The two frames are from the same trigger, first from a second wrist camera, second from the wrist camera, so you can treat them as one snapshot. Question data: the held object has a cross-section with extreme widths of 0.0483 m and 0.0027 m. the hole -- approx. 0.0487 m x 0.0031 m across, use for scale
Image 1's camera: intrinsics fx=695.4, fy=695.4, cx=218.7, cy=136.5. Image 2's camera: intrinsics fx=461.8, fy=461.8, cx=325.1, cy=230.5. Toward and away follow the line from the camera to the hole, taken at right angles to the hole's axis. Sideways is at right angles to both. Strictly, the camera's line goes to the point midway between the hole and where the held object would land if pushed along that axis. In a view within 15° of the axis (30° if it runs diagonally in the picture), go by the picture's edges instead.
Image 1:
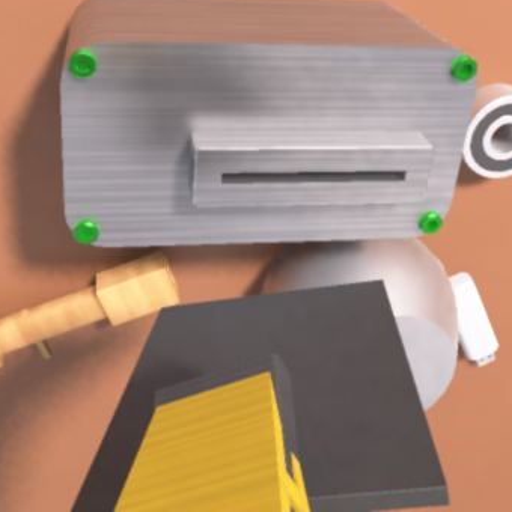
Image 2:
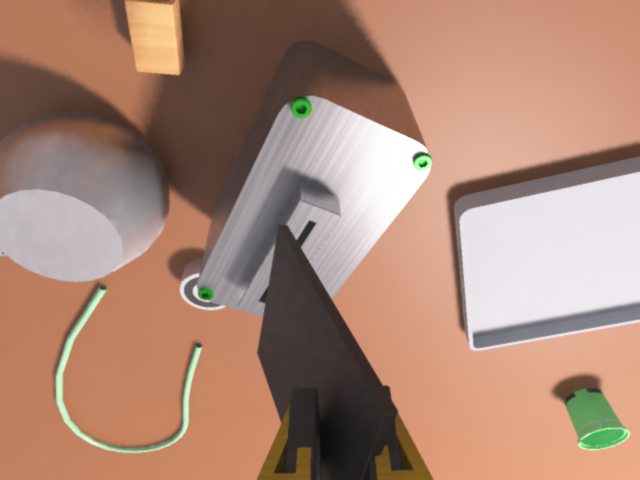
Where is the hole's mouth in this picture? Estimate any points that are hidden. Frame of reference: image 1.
(315, 177)
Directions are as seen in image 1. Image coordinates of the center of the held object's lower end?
(270, 298)
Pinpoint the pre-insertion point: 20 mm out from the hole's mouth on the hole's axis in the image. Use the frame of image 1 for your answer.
(339, 217)
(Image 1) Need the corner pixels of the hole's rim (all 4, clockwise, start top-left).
(221, 173), (406, 170), (404, 181), (221, 183)
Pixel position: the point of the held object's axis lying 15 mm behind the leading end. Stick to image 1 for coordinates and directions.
(267, 330)
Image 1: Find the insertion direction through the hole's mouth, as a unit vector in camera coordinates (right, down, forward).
[-0.15, -0.42, 0.90]
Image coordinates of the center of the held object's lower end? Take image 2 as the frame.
(270, 293)
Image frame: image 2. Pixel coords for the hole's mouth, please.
(285, 265)
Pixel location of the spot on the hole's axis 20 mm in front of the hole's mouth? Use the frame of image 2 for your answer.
(284, 305)
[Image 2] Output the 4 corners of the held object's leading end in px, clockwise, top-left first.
(278, 224), (287, 224), (264, 351), (256, 352)
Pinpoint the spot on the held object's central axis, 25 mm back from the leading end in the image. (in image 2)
(296, 351)
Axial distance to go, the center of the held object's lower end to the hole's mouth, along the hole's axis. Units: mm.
33.0 mm
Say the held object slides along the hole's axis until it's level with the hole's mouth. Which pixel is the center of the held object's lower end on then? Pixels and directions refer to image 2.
(274, 223)
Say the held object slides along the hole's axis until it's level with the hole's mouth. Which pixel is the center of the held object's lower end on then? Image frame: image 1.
(243, 219)
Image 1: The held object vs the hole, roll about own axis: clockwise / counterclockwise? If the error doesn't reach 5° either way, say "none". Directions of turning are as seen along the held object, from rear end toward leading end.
Counterclockwise
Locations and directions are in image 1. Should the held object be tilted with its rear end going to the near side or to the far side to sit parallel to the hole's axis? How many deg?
19° to the far side
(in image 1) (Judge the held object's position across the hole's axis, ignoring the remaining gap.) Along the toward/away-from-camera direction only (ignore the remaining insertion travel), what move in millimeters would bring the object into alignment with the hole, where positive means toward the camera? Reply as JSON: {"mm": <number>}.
{"mm": 2.8}
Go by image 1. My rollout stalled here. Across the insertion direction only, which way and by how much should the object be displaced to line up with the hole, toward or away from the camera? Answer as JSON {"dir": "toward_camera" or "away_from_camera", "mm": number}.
{"dir": "toward_camera", "mm": 2.8}
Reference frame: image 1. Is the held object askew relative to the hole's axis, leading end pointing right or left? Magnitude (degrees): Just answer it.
8° right
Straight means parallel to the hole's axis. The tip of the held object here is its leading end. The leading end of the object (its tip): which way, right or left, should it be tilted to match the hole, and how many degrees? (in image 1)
Left, 8°
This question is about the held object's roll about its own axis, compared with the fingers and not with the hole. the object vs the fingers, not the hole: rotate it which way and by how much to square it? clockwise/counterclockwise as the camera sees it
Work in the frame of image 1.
counterclockwise, 14°
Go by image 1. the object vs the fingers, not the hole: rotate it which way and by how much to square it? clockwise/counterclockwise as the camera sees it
counterclockwise, 14°
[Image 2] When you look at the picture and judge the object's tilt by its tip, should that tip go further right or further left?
The tip should go further right.
